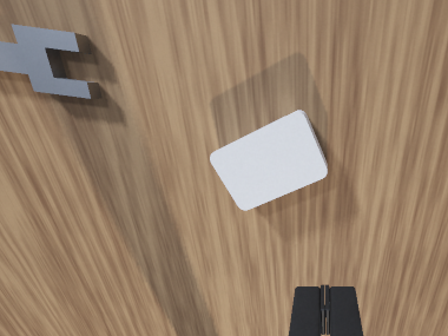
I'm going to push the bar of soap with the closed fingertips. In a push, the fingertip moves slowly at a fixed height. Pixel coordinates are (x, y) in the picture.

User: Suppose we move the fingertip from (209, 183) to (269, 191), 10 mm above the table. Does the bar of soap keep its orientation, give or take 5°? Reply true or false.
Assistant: false
